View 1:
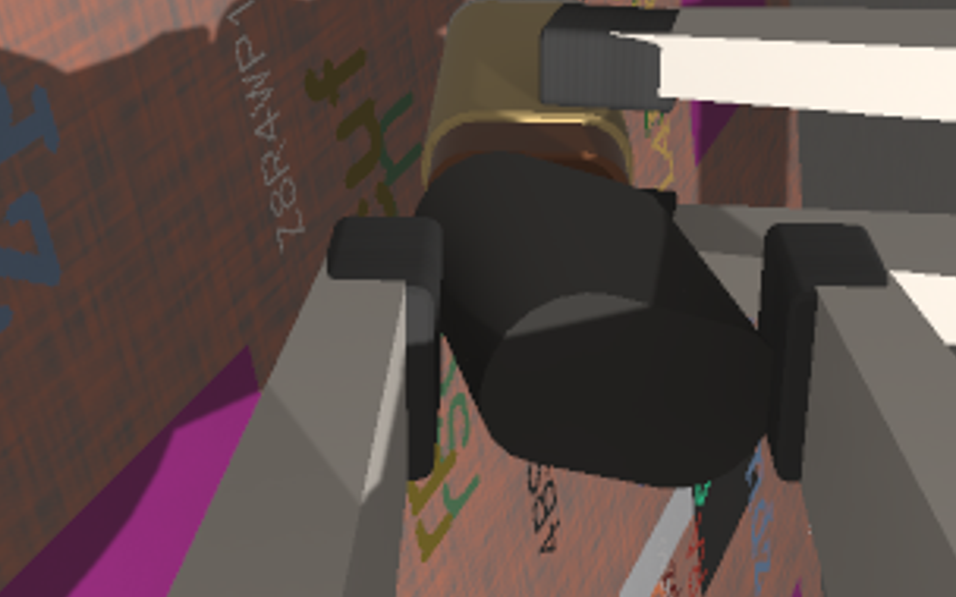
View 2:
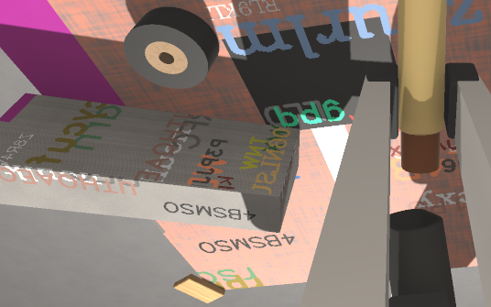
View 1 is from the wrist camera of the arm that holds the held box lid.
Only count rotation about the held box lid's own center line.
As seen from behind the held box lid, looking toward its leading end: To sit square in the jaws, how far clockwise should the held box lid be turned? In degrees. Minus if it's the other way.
-22
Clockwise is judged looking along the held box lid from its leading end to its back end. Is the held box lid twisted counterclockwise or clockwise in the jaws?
counterclockwise
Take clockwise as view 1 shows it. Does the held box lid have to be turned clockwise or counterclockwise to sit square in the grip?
counterclockwise
